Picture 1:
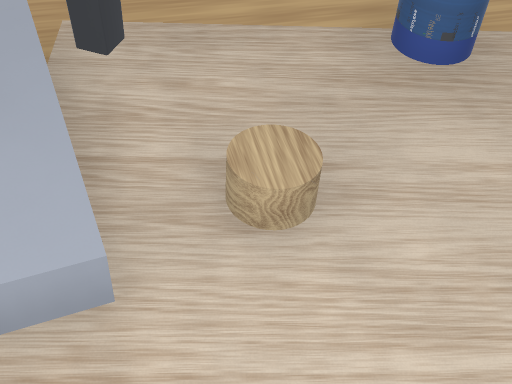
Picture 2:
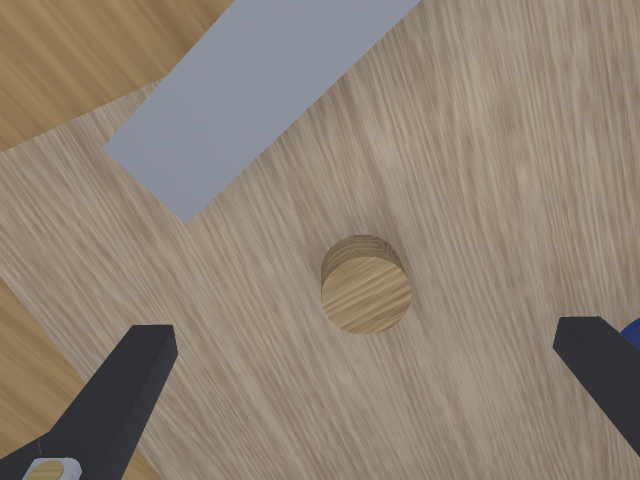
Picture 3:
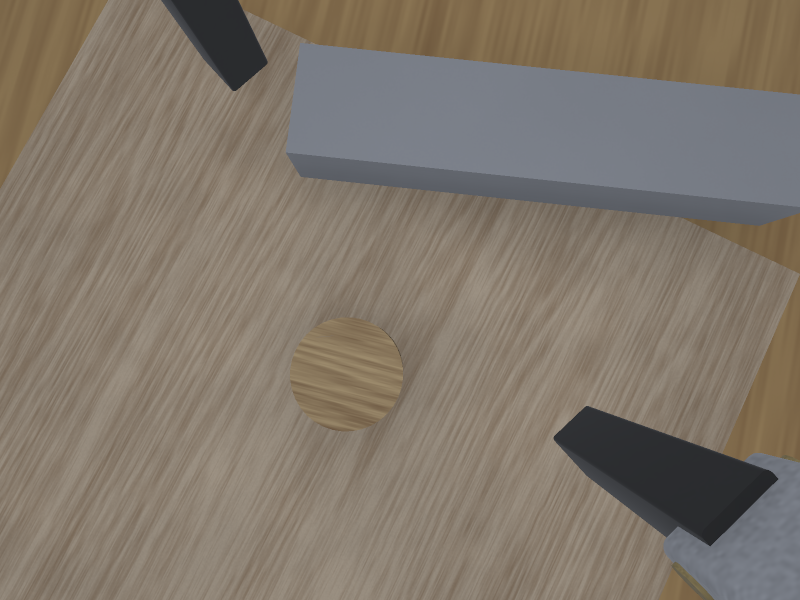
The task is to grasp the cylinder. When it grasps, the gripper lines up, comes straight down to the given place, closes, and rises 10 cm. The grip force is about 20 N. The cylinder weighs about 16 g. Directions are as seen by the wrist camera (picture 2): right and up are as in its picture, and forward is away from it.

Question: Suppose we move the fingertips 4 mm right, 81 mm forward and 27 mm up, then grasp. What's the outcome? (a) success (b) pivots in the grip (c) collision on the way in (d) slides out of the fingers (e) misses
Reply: e

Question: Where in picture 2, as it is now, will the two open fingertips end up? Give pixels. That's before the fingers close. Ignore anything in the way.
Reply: (249, 233) and (462, 229)

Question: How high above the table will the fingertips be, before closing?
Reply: 14 mm

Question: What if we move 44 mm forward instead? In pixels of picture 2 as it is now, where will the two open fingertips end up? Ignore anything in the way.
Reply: (218, 310) and (485, 305)
